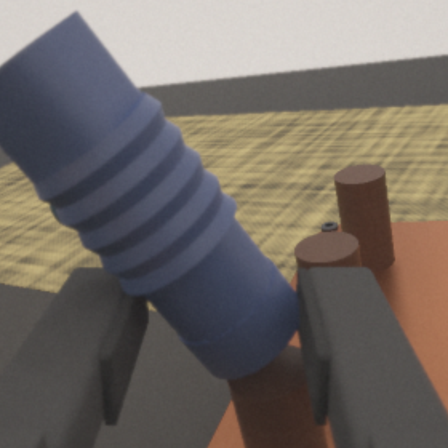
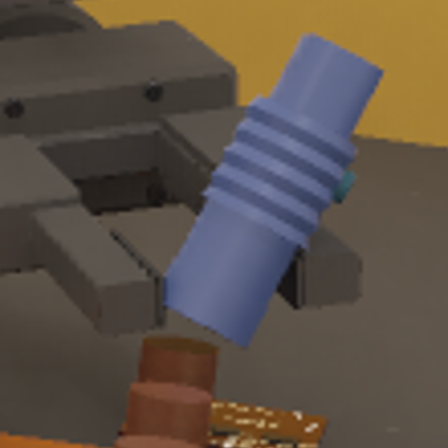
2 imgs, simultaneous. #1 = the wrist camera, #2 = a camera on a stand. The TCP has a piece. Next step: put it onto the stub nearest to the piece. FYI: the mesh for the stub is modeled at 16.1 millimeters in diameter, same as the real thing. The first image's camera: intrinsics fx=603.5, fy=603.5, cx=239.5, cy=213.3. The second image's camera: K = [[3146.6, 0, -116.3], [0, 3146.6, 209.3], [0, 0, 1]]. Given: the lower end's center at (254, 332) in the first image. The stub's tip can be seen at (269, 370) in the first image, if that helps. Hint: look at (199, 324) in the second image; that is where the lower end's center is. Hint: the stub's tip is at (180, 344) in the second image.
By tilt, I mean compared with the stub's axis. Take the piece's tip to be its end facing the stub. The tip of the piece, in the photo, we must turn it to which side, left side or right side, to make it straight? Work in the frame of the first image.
left
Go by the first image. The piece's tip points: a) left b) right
b
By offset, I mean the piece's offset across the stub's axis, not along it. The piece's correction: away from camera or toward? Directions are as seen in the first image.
Toward the camera.
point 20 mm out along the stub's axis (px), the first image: (248, 277)
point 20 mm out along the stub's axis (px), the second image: (192, 250)
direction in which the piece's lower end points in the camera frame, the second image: [-0.47, 0.88, 0.01]
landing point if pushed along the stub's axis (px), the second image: (195, 350)
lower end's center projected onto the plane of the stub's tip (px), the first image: (259, 356)
